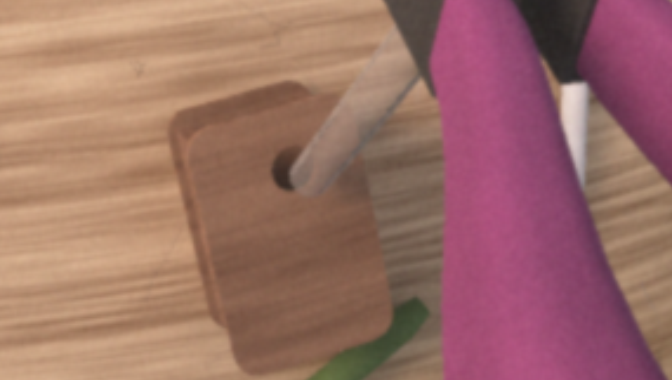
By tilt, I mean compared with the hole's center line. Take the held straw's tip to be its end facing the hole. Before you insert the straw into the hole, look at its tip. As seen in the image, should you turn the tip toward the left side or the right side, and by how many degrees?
The right side, 3 degrees

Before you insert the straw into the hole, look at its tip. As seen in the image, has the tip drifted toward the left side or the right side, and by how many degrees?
The left side, 3 degrees

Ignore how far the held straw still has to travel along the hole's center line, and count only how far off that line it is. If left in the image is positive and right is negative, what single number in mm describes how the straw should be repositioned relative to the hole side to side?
+1.4 mm

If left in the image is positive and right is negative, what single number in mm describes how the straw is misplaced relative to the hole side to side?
-1.4 mm

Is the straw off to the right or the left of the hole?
It's off to the right.

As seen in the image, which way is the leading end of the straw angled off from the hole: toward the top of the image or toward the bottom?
bottom
